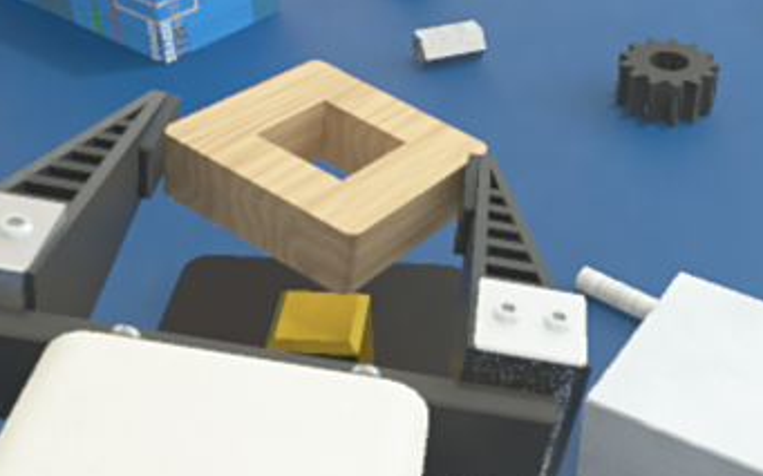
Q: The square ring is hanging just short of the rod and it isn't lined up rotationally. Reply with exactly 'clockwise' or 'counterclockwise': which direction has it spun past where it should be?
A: clockwise
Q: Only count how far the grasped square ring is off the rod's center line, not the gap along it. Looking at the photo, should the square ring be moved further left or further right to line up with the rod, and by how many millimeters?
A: Further left, 3.8 mm
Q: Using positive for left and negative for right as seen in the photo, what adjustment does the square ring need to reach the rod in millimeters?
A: +3.8 mm
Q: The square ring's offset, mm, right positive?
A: 3.8 mm
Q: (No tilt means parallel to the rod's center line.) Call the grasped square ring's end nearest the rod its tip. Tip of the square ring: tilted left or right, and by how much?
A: Left by 10°
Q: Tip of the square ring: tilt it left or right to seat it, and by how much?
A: Right by 10°
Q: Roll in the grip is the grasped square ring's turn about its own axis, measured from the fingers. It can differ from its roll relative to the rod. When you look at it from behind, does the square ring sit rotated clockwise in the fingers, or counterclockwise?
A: clockwise
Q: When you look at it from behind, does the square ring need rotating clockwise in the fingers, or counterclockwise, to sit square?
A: counterclockwise
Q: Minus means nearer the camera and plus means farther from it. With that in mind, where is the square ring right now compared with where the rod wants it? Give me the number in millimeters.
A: -1.6 mm
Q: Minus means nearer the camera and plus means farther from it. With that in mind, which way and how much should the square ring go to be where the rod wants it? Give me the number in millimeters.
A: +1.6 mm
